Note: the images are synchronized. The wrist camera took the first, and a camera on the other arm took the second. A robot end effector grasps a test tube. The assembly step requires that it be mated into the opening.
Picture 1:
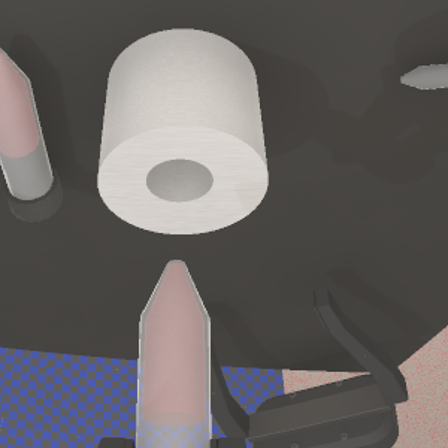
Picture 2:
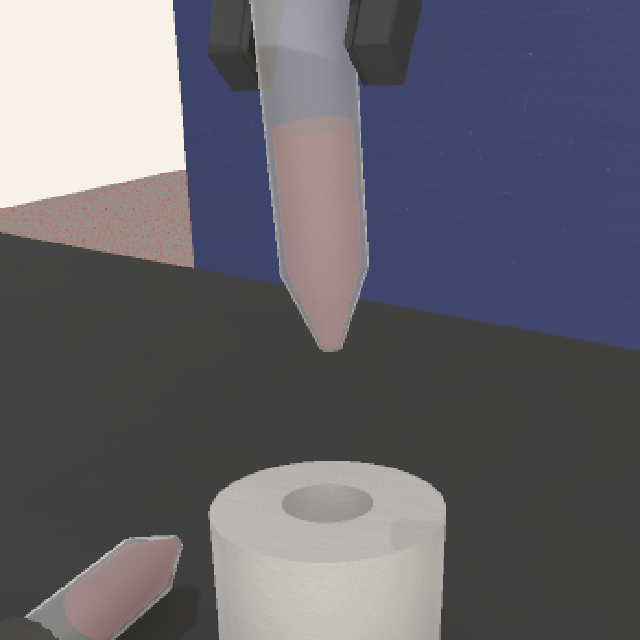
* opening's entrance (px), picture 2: [327, 502]
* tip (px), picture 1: [176, 263]
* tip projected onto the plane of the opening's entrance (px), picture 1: [175, 170]
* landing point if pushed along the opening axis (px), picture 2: [332, 492]

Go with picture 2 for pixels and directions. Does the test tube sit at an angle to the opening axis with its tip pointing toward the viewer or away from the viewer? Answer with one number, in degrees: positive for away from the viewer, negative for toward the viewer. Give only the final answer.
3.8

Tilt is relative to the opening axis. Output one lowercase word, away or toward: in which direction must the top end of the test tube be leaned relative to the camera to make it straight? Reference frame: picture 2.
away
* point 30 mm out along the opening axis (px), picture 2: [325, 380]
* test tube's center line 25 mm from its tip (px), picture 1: [174, 345]
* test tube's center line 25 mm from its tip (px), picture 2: [321, 233]
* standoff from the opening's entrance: 35.4 mm
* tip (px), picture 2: [330, 348]
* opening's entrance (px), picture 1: [179, 181]

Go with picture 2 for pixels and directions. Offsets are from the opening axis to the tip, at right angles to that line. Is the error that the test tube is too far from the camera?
Yes

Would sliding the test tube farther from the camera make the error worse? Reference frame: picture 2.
Yes
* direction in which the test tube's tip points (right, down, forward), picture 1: [-0.03, -0.87, 0.50]

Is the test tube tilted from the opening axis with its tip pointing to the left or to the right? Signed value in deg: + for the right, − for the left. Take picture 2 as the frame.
4.2

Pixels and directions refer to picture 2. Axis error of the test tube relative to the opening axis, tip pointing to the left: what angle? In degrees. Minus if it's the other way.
-4.2
